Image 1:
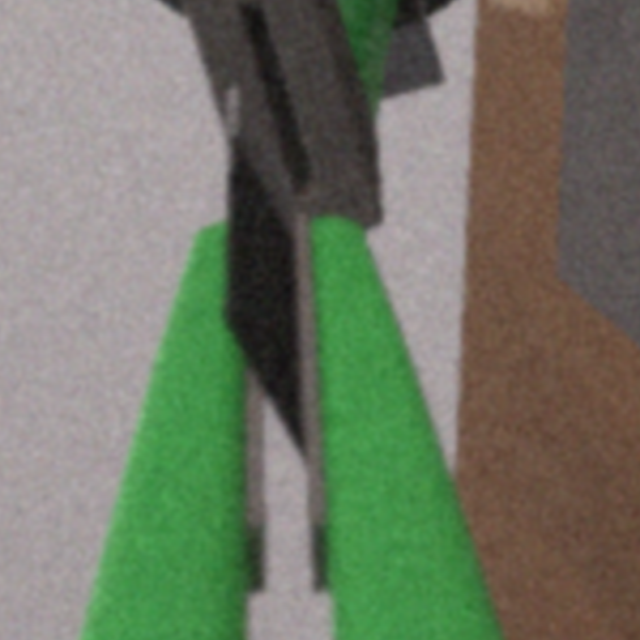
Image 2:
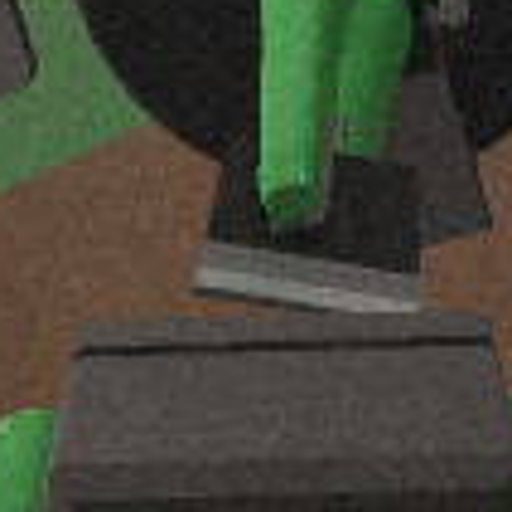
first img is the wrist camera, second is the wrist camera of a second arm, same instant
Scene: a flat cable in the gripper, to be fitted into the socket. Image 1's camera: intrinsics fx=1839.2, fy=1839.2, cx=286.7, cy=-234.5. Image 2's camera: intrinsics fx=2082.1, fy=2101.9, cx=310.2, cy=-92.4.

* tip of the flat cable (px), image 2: (307,309)
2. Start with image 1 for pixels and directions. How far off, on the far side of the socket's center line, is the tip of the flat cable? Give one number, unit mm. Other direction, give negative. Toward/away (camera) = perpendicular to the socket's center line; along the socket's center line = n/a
1.9
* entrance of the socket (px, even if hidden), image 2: (285,390)
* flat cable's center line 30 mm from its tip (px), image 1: (287,354)
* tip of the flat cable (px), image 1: (281,177)
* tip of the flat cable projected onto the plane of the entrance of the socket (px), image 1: (285,119)
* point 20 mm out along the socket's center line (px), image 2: (282,282)
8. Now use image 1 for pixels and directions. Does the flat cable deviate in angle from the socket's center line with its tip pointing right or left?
left
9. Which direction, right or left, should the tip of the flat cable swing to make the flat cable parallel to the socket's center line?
right
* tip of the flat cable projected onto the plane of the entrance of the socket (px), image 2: (311,389)
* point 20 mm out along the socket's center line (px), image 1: (273,181)
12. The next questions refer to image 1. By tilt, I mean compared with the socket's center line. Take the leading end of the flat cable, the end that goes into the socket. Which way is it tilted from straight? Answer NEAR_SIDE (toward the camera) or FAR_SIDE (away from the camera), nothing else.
NEAR_SIDE
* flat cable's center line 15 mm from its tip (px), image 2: (313,242)
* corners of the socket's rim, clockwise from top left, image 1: (239,7), (260,1), (320,192), (298,197)
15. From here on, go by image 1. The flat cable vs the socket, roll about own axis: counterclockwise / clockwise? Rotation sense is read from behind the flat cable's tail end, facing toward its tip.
counterclockwise
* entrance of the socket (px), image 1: (280,100)
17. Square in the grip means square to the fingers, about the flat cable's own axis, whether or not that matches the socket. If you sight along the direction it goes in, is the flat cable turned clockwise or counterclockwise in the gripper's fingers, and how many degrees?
Counterclockwise, 25.6 degrees
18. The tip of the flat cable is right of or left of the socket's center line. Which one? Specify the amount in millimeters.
right, 0.7 mm
